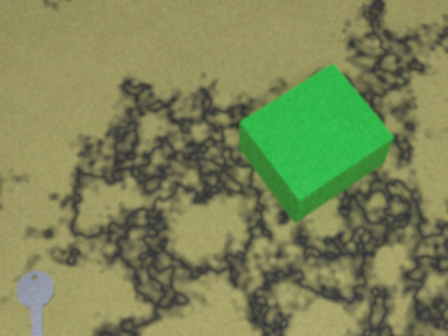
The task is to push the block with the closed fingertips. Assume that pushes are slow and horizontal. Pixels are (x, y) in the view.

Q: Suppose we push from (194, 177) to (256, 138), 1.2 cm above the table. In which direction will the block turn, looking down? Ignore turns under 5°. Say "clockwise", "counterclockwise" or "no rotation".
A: clockwise
